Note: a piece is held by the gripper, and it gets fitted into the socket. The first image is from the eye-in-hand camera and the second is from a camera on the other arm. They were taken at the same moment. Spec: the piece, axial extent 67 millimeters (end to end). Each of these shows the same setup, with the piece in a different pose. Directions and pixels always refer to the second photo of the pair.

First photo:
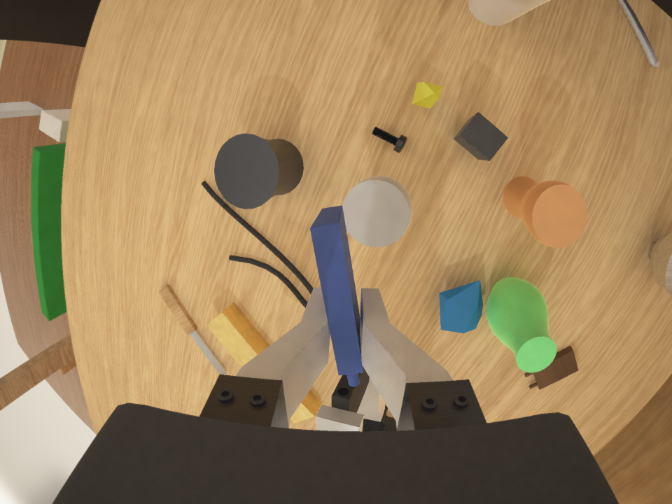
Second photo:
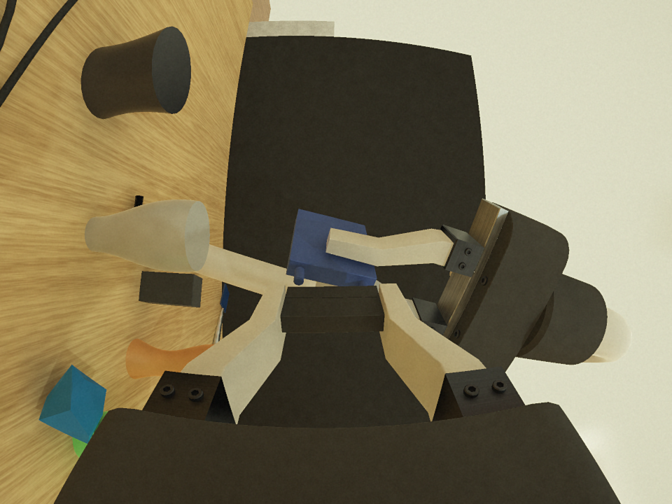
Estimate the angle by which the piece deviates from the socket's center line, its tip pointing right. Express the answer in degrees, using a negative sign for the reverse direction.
1
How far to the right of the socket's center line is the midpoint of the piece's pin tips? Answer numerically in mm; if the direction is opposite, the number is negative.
0.0
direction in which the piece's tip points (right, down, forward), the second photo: [0.02, 0.53, -0.85]
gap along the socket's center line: 4.0 mm

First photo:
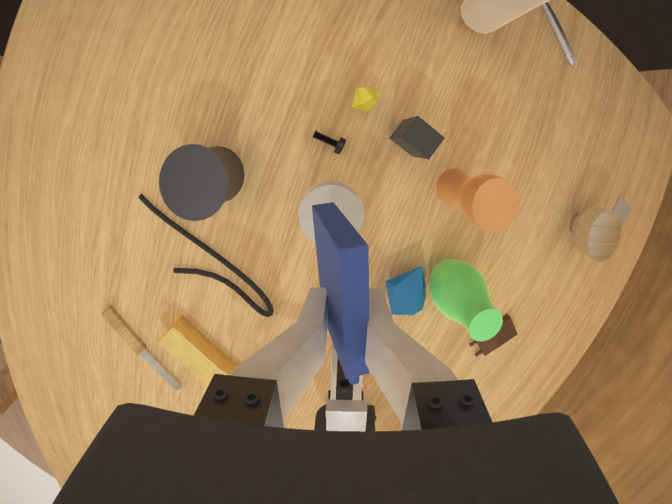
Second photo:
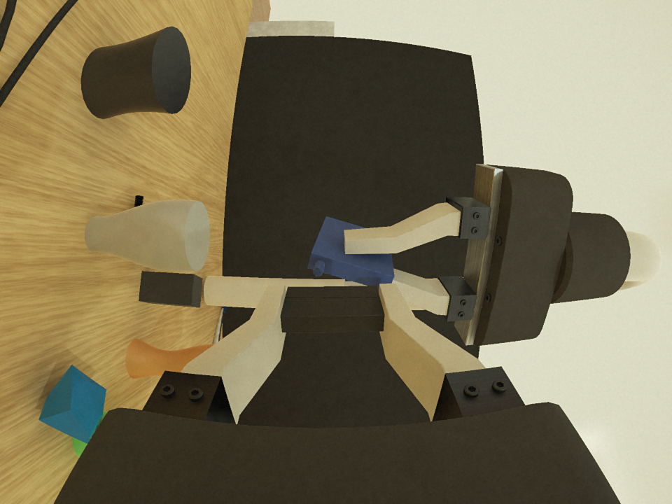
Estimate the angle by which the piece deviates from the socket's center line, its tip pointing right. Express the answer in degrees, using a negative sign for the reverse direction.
-7
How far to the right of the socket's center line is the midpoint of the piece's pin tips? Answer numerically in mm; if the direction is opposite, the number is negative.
8.3
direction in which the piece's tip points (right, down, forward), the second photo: [-0.11, 0.41, -0.90]
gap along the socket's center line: 10.3 mm

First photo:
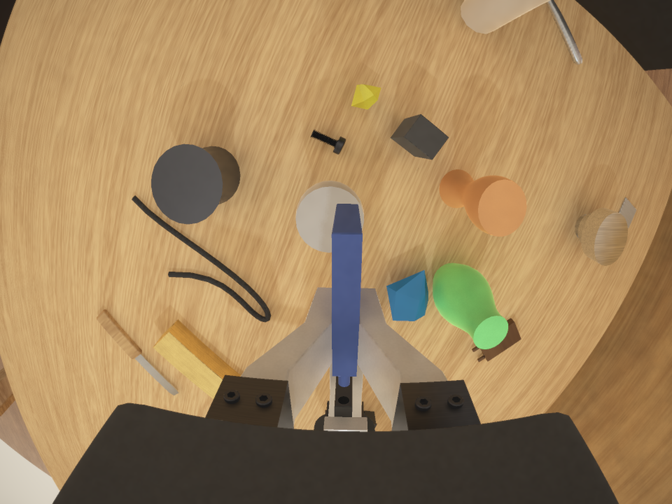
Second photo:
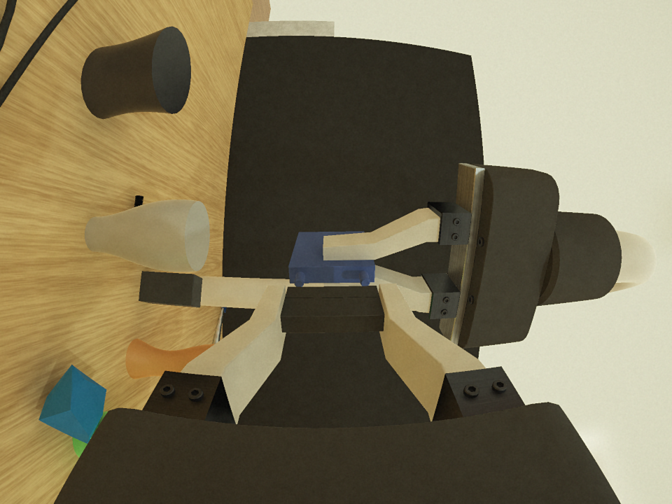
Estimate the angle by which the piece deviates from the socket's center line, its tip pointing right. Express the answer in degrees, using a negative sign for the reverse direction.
0
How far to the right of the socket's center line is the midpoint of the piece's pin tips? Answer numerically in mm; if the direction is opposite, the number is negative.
0.0
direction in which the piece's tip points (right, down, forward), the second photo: [0.01, 0.36, -0.93]
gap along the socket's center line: 10.0 mm

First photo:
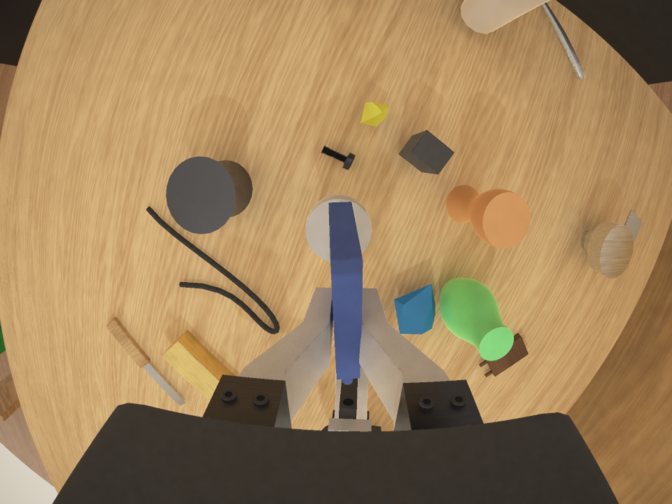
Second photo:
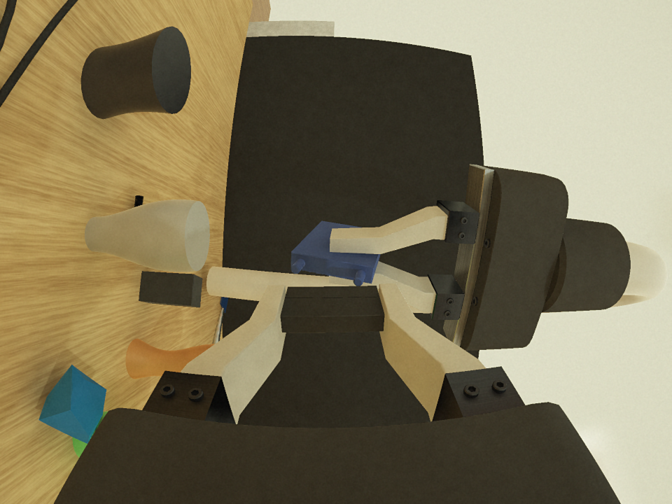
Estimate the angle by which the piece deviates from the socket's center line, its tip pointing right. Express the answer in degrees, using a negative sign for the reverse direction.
-15
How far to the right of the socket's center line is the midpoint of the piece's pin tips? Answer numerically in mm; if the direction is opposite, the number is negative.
-3.1
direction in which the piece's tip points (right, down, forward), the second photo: [-0.25, 0.37, -0.90]
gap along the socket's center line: 13.3 mm

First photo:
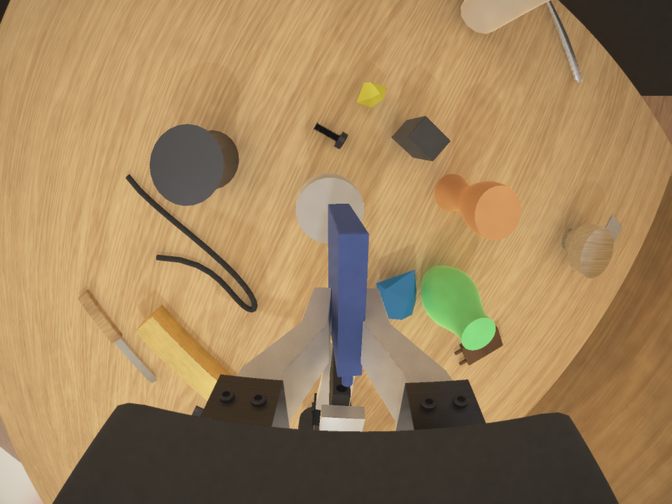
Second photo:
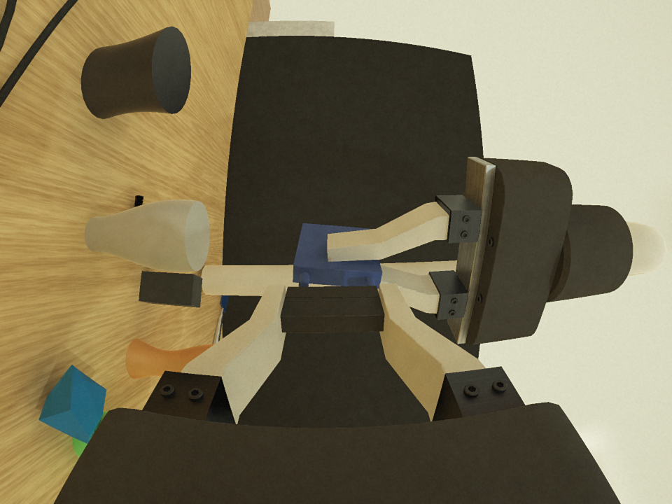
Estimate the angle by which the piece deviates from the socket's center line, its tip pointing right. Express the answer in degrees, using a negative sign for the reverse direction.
0
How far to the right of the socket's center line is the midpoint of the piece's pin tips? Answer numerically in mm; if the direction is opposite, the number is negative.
2.5
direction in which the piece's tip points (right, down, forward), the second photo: [0.00, 0.44, -0.90]
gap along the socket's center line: 5.1 mm

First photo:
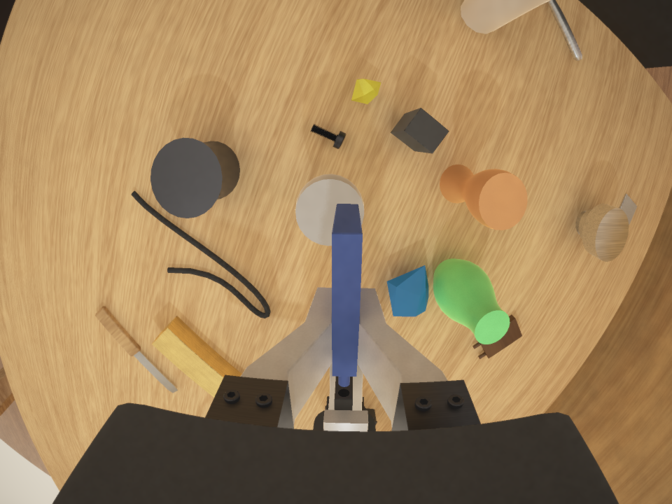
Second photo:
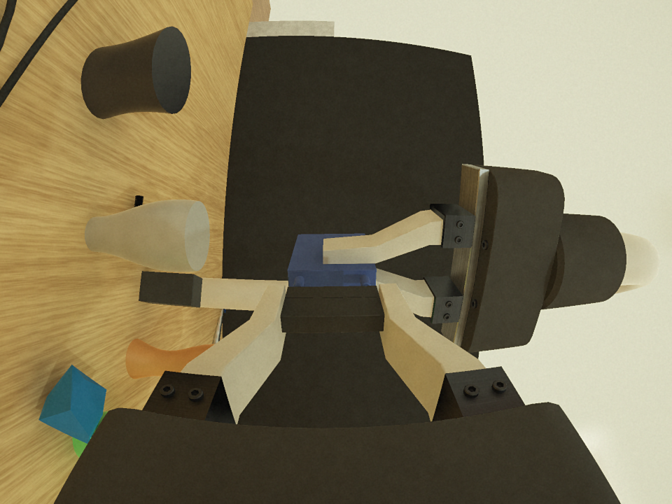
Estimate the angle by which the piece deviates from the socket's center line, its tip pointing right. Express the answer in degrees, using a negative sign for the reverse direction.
0
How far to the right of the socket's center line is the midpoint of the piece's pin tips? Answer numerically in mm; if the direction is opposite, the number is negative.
0.0
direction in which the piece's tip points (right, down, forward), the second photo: [0.01, 0.36, -0.93]
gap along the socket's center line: 5.4 mm
